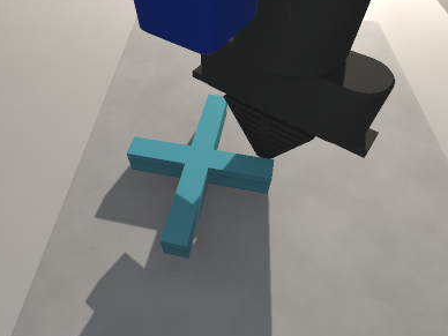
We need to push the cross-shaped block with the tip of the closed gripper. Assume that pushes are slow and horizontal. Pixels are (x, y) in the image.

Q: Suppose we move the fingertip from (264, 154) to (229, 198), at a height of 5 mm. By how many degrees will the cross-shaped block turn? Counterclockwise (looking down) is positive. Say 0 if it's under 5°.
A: -32

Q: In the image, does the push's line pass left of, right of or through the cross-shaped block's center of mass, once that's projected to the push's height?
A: Right of it

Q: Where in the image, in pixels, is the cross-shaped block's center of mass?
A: (199, 164)

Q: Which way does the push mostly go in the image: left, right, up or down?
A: down
